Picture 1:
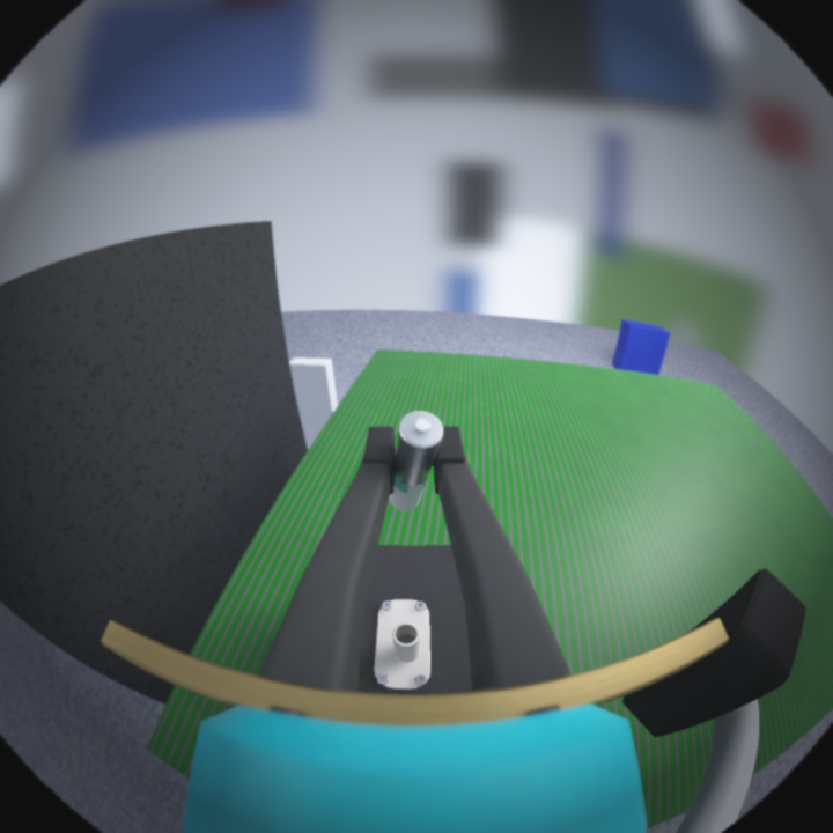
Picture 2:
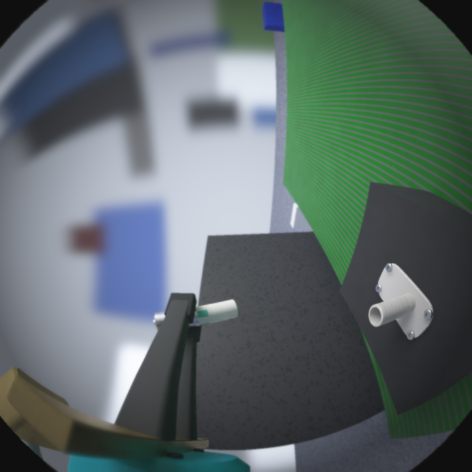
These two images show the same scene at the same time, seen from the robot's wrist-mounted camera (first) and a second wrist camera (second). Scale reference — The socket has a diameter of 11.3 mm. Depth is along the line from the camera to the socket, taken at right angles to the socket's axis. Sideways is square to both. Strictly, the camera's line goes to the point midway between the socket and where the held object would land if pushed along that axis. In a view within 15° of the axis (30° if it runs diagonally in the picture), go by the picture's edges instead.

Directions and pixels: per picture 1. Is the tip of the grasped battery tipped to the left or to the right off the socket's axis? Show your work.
Tip at (404, 497)
30 mm back along its center line: (414, 456)
If it were straight, that would be at (402, 427)
The difference has a component of 10.4 px to the right
At about 3.53 px/mm, that's 10.4 / 3.53 = 2.9 mm
Its rear end leans asin(2.9 / 30) = 6° that way, so its tip points to the left
So: left

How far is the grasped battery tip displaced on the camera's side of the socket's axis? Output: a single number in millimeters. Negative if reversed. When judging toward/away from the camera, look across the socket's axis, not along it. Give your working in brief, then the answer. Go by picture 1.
Picture 1: tip at (404, 497), socket at (406, 633)
Picture 2: tip at (234, 308), socket at (375, 315)
Let g be the gap along the axis, d the offset away from picture 1's camera, and s the offset to the right in picture 1
s ≈ 2.1 mm
In picture 1 it looks 46.9 mm out along the axis: 0.33 g + 0.94 d - 0.02 s = 46.9
In picture 2 it looks 69.8 mm out along the axis: 0.76 g + 0.35 d - 0.55 s = 69.8
Solving: g = 83.9 mm, d = 20.5 mm
So: -20.5

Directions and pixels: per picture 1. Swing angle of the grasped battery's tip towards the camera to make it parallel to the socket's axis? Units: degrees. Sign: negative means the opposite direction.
21

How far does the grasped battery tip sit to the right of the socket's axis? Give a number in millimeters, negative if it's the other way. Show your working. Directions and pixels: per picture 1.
Tip at (404, 497), socket at (406, 633)
Gap along the axis ≈ 83.8 mm
Pushed straight in, it lands at (408, 599)
Its miss has a component of 4.0 px to the right
Scale that way ≈ 1.92 px/mm
Offset = 4.0 / 1.92 = 2.1 mm
So: 2.1
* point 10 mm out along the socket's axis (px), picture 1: (405, 627)
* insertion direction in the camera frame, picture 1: [0.01, 0.85, 0.52]
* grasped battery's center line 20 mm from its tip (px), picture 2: (200, 315)
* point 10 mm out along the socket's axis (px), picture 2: (363, 319)
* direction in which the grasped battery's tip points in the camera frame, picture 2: [0.93, -0.09, 0.36]
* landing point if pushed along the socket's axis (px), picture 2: (361, 292)
